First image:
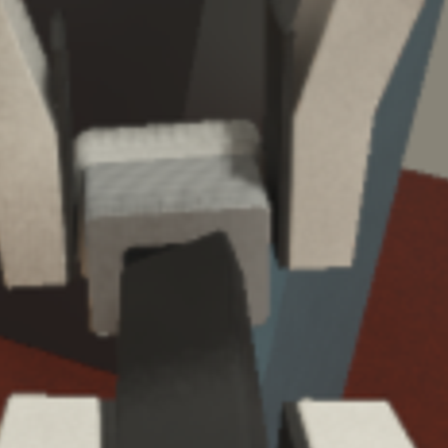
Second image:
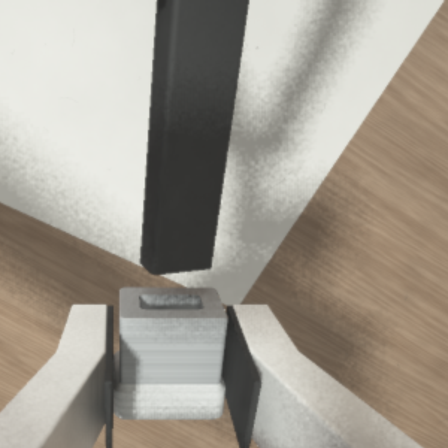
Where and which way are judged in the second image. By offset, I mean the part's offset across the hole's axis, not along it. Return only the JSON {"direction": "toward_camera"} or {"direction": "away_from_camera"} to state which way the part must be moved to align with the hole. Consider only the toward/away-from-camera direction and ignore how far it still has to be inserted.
{"direction": "away_from_camera"}
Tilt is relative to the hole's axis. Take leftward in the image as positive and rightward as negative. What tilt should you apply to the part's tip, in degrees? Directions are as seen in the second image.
-2°
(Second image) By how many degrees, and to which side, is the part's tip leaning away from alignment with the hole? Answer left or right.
2 degrees, left
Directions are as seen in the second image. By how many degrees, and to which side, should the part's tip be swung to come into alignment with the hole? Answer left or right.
2 degrees, right
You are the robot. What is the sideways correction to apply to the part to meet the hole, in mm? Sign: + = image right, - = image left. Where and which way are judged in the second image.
-0.7 mm
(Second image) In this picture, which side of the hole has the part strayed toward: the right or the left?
It has strayed toward the right.
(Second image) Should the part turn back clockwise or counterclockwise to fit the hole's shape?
clockwise
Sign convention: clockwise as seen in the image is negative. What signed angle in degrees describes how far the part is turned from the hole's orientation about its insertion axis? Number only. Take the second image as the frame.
20
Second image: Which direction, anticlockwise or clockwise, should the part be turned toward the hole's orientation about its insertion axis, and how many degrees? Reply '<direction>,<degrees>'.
clockwise,20
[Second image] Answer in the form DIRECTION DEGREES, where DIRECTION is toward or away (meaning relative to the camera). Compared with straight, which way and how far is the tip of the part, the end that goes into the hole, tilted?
away 2
